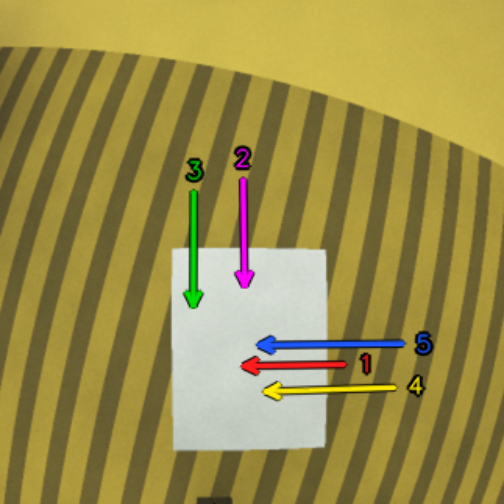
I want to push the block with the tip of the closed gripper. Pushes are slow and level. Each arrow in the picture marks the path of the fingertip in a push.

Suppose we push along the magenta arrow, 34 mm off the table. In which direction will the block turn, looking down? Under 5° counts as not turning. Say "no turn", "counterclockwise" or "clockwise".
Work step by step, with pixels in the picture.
The push goes from (243, 179) to (244, 285).
In the picture, it goes mostly down.
The center of mass is at (242, 346).
The push's line passes through the center of mass.
Pushing down, through the center of mass, slides it with almost no turn.
Answer: no turn
